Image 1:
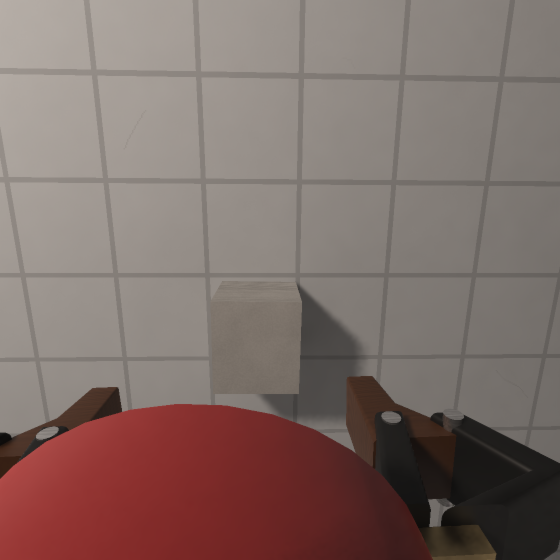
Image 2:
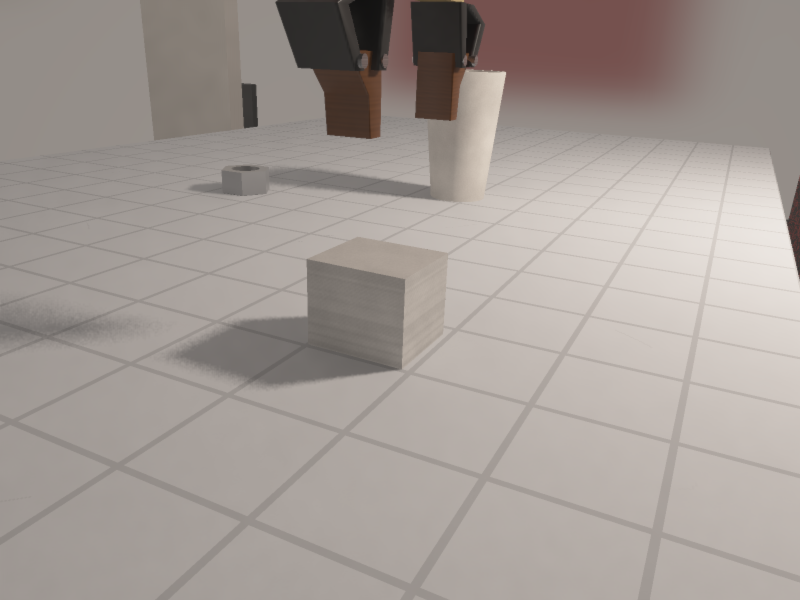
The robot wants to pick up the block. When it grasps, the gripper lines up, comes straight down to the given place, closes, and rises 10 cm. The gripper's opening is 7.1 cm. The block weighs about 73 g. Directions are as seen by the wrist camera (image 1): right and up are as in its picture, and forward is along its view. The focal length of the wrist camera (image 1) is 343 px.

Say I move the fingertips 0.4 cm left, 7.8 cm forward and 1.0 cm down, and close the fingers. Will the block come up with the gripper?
Yes.

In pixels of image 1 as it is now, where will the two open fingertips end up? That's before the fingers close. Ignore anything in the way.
[180, 374] and [311, 369]

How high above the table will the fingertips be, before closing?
2.2 cm
